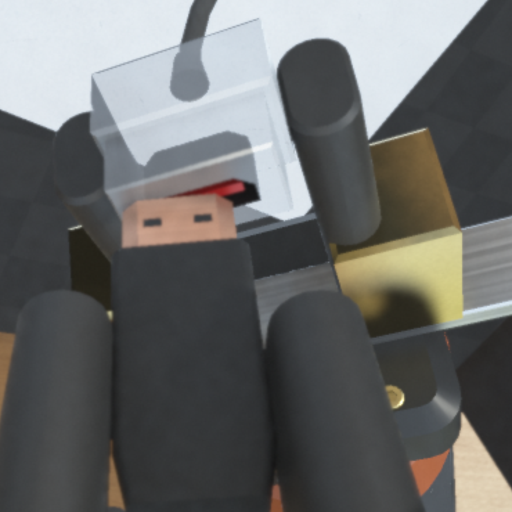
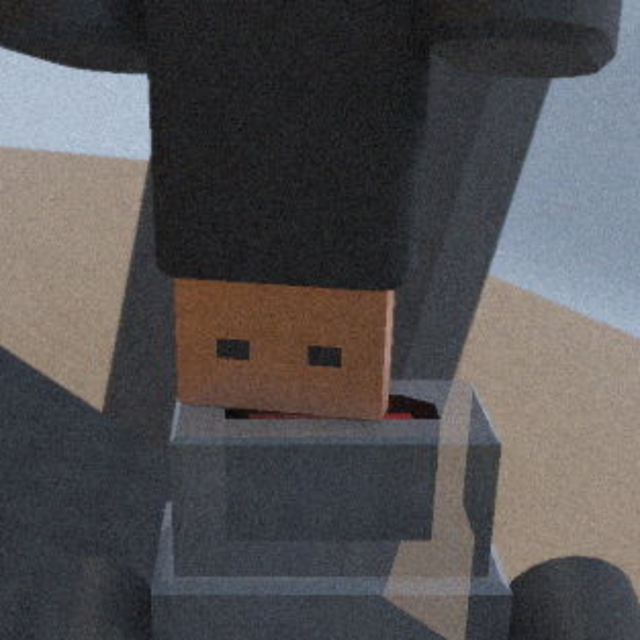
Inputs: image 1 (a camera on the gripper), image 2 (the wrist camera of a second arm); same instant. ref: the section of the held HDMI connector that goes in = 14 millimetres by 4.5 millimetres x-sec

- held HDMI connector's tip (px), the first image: (177, 208)
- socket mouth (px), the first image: (200, 202)
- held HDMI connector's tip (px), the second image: (285, 403)
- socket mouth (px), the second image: (330, 406)
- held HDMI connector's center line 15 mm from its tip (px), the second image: (288, 175)
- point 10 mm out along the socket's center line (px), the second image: (335, 259)
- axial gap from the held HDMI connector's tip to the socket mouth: 0 mm
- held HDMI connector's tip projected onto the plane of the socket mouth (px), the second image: (285, 405)
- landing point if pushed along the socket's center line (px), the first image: (177, 207)
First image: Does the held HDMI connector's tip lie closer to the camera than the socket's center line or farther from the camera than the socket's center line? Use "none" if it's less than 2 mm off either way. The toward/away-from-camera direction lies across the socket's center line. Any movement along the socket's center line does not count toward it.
none
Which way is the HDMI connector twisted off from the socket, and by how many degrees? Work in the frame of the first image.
Clockwise, 14.6°
